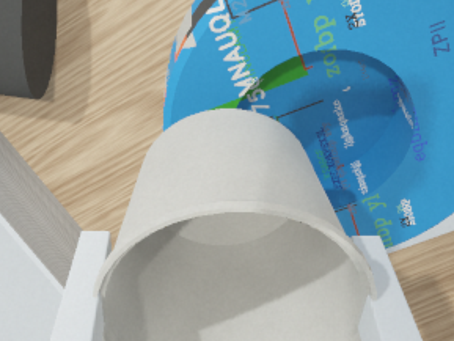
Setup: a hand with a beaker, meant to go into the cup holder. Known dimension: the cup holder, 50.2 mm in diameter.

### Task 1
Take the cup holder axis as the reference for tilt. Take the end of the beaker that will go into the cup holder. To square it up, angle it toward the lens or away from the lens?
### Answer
Away from the lens
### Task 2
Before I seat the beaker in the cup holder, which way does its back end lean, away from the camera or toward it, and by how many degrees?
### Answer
Away from the camera, by 2.4 degrees.
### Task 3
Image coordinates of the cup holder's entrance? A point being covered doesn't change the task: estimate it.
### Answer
[320, 138]
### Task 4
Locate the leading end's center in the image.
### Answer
[224, 183]
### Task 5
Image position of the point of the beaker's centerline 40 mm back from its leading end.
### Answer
[231, 295]
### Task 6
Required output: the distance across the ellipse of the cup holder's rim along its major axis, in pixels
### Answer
191 px
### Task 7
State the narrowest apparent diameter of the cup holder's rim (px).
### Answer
157 px
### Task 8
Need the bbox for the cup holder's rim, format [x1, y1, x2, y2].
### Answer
[227, 49, 414, 212]
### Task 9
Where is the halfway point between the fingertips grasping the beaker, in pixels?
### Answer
[229, 252]
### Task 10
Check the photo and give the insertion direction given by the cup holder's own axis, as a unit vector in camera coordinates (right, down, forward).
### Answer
[0.01, -0.67, 0.74]
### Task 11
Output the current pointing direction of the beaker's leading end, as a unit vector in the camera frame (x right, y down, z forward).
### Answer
[0.01, -0.70, 0.71]
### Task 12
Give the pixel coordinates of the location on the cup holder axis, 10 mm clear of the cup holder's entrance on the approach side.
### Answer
[325, 158]
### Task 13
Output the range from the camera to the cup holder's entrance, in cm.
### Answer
18.5 cm
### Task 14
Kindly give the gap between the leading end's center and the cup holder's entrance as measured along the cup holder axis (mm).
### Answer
15.3 mm
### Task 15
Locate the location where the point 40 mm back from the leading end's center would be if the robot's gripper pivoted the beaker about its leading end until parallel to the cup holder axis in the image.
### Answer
[232, 290]
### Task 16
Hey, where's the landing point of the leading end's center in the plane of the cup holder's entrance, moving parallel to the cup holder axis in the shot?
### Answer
[222, 151]
